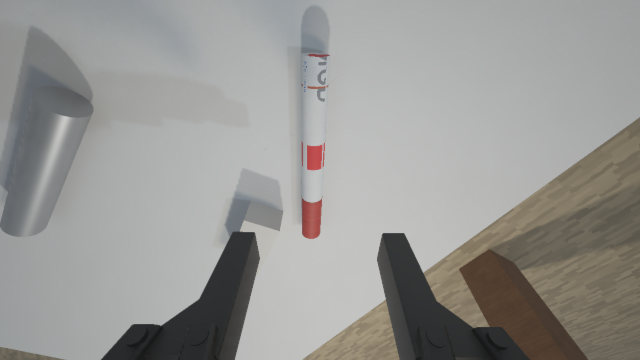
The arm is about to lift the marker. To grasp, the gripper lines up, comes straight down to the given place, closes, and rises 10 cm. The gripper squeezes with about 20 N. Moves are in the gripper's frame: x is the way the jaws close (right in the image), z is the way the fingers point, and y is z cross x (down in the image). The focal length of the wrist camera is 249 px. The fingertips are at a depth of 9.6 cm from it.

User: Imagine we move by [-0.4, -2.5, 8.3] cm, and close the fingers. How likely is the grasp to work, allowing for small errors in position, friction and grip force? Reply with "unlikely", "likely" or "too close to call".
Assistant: unlikely
